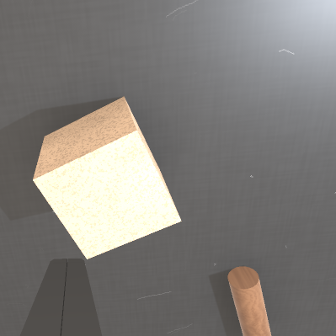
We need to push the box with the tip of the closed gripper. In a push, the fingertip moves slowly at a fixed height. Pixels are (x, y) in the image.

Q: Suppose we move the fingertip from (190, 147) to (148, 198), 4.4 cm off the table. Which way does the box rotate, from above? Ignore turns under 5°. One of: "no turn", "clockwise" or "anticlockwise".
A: clockwise
